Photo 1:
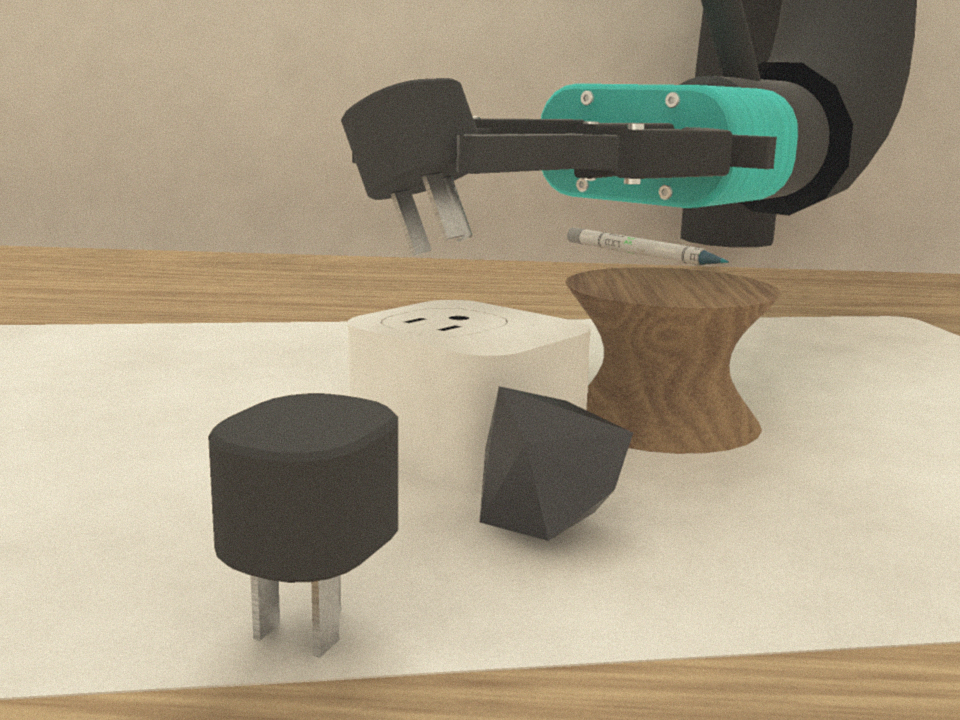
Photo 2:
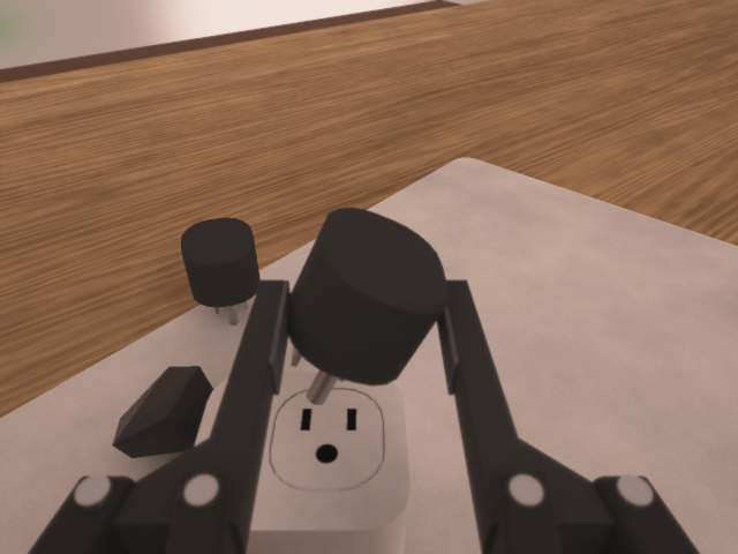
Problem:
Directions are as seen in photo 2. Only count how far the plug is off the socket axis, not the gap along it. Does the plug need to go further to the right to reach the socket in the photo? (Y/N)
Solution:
Y

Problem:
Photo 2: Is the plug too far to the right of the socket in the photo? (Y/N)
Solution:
N

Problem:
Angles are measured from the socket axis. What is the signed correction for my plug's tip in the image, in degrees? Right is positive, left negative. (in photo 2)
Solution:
25°
